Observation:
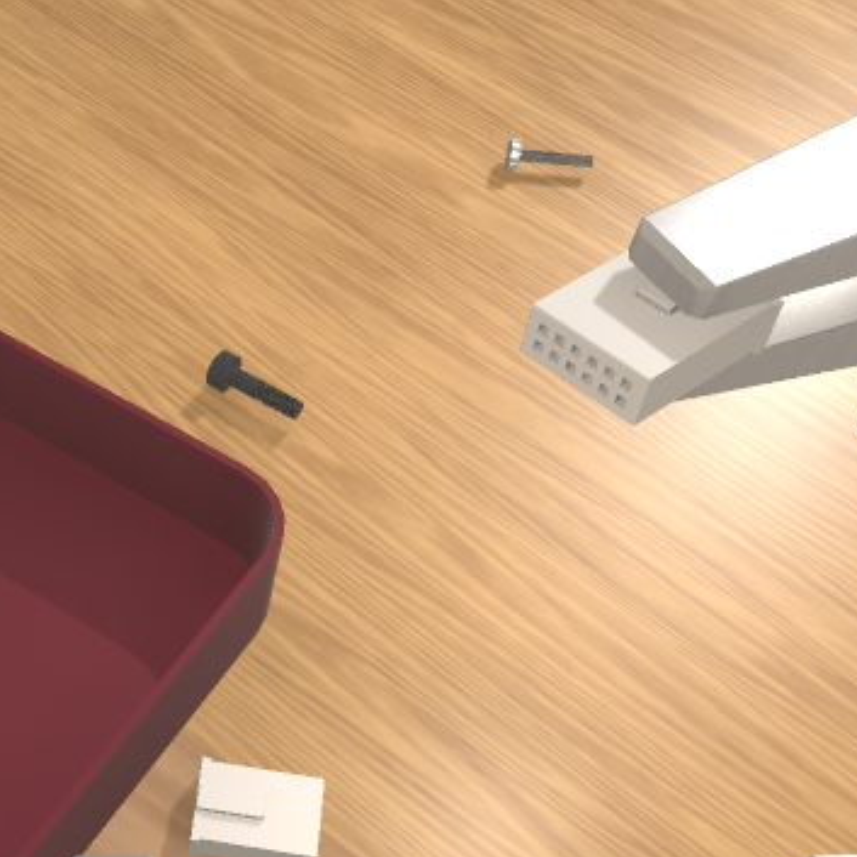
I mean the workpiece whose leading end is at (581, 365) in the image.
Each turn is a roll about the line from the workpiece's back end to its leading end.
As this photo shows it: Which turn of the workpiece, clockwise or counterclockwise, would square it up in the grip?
clockwise
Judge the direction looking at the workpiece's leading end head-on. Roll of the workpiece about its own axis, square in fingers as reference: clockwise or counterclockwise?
counterclockwise
